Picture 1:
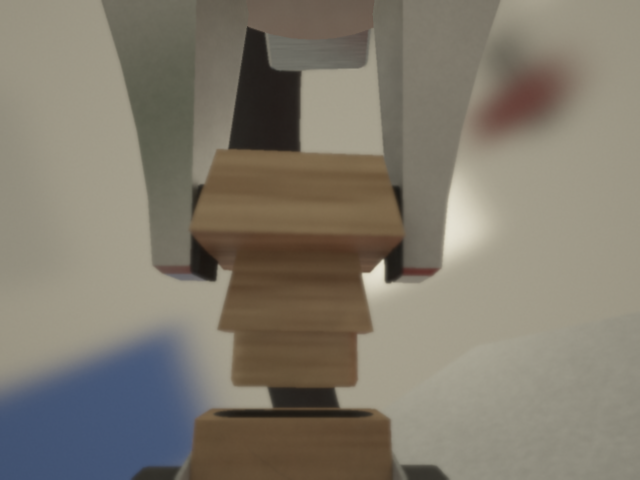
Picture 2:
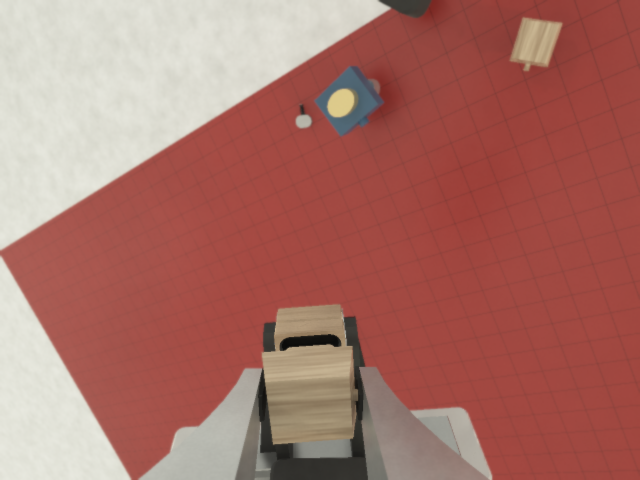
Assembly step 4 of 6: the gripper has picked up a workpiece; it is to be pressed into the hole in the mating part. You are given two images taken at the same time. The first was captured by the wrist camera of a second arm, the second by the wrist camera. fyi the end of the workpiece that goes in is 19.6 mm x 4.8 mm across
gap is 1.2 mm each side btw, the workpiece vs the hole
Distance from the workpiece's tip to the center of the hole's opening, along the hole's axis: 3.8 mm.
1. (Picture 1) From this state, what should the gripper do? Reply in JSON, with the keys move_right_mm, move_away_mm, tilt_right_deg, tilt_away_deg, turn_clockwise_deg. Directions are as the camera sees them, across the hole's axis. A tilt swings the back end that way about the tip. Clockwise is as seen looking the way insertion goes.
{"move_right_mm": 0.0, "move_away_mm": -0.1, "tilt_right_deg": 0, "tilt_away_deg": 0, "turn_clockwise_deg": 0}
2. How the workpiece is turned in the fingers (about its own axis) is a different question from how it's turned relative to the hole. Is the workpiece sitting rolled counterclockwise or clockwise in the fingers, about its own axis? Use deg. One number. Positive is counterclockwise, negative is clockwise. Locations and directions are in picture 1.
4
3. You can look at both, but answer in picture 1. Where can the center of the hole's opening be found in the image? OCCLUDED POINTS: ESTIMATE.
[294, 413]
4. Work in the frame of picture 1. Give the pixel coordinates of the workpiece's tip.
[294, 386]
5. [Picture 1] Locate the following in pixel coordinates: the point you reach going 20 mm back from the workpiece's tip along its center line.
[298, 258]
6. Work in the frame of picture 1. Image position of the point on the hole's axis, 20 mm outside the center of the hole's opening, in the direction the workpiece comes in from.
[297, 281]
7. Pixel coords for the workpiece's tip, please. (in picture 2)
[310, 351]
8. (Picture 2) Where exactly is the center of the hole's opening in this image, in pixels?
[310, 346]
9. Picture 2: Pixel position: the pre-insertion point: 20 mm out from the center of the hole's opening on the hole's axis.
[310, 376]
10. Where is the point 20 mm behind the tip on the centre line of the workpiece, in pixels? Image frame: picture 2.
[310, 383]
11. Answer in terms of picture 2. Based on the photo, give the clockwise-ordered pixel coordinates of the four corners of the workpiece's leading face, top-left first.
[285, 347], [334, 344], [335, 354], [286, 358]
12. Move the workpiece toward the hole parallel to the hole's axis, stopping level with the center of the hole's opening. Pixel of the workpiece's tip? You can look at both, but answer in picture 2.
[310, 345]
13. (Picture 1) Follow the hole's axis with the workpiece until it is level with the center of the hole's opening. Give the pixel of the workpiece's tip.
[294, 413]
